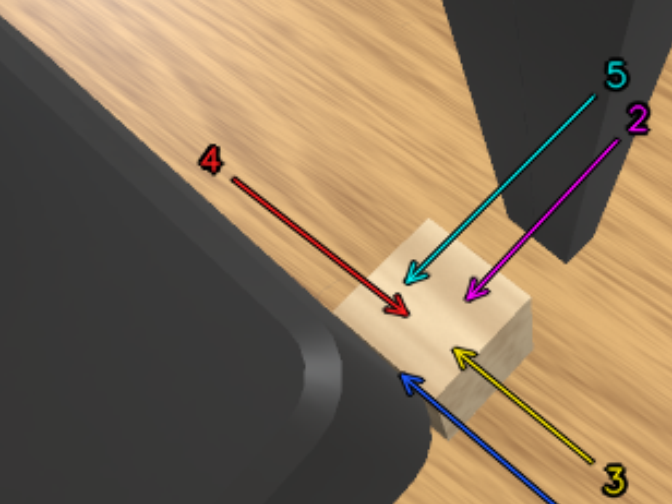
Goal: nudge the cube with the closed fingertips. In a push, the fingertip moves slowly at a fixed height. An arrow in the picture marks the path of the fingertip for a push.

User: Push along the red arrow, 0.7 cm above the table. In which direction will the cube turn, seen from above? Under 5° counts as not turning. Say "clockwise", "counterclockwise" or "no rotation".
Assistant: no rotation
